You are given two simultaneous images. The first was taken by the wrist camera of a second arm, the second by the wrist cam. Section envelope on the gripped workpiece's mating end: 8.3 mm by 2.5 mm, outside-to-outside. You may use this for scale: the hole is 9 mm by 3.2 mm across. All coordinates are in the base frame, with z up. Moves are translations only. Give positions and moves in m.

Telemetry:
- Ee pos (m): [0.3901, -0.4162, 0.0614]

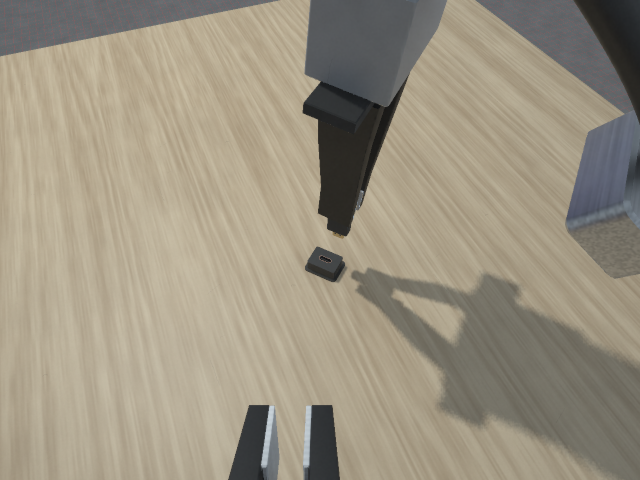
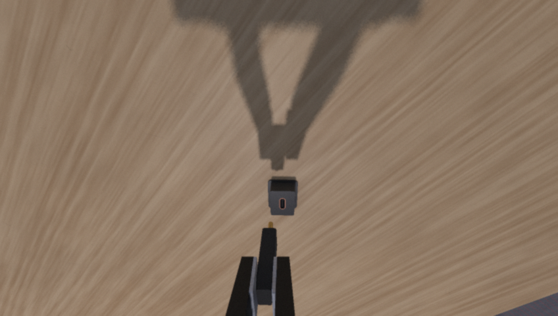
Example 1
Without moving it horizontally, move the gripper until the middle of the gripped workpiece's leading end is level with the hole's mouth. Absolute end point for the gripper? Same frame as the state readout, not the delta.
[0.3901, -0.4162, 0.0369]
